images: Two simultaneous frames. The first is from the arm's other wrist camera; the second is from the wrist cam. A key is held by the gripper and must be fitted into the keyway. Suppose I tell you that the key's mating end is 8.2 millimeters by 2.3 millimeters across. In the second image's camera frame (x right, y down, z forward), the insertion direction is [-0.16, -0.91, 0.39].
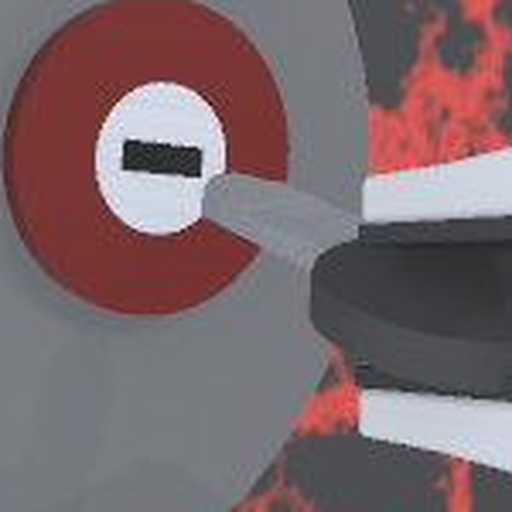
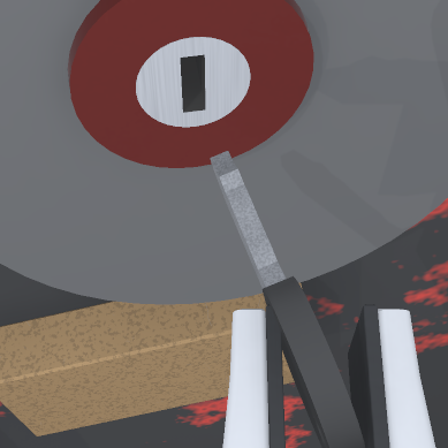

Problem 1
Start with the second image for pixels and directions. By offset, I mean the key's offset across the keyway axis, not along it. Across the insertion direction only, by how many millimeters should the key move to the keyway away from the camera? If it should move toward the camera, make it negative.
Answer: -1.0 mm

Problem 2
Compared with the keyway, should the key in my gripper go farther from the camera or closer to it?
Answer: It should go closer to the camera.

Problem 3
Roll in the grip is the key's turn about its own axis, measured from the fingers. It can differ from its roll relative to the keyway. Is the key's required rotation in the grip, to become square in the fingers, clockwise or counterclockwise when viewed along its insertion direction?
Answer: Clockwise

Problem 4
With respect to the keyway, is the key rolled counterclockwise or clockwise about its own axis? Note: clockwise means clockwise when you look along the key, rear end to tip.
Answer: Counterclockwise

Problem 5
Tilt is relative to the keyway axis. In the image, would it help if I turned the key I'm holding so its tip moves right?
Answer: Yes

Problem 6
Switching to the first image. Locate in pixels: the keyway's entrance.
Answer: [163, 159]

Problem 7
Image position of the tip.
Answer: [224, 186]

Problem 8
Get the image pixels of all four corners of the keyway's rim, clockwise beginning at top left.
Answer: [123, 138], [203, 148], [200, 178], [120, 170]

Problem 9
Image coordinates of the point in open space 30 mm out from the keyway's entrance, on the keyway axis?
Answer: [376, 190]

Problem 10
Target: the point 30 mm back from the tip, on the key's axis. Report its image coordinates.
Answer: [464, 301]

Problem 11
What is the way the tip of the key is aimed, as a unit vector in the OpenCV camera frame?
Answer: [-0.62, -0.31, 0.72]

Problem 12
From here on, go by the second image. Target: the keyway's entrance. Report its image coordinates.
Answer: [193, 84]

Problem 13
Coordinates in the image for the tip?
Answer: [220, 160]

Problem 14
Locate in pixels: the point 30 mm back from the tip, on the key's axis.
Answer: [313, 376]

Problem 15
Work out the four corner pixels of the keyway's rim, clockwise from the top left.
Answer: [180, 57], [204, 54], [205, 109], [182, 112]

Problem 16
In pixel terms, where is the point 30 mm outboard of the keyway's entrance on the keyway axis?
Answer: [233, 292]

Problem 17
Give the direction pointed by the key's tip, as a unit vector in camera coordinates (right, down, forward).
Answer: [-0.32, -0.87, 0.38]

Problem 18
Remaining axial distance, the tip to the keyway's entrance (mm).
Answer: 11.4 mm

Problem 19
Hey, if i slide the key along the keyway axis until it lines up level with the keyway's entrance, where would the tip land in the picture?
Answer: [206, 88]

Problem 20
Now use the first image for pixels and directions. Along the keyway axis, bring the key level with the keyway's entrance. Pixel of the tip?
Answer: [153, 175]

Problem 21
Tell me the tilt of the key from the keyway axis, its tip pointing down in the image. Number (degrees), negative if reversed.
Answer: -10

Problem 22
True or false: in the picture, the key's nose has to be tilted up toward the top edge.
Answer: False
